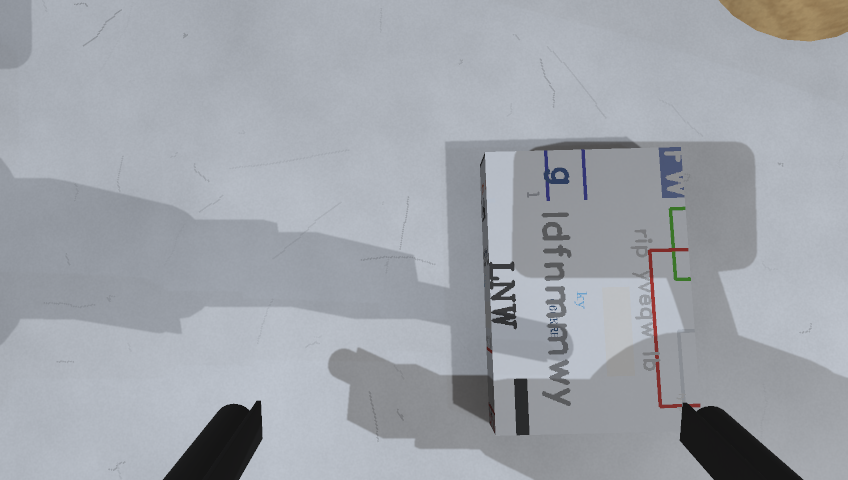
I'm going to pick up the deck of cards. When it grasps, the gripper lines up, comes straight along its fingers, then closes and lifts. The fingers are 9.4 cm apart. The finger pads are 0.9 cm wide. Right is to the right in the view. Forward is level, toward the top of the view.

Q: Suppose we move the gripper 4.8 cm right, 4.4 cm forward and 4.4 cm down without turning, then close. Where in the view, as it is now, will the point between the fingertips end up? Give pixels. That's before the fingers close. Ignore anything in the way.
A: (613, 244)

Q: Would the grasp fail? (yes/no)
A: no

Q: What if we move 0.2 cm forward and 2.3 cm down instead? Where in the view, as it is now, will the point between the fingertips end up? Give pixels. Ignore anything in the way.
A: (464, 396)

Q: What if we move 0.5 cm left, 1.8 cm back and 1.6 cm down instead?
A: (447, 479)
